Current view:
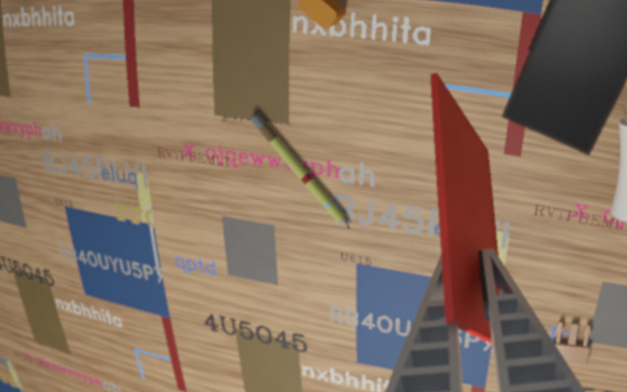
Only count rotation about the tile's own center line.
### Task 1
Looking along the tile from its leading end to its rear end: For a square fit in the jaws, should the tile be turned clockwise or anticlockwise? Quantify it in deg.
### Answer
16.0° anticlockwise
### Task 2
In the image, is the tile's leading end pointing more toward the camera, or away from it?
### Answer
away
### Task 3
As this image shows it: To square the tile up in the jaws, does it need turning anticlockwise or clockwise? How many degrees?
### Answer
16.0° clockwise
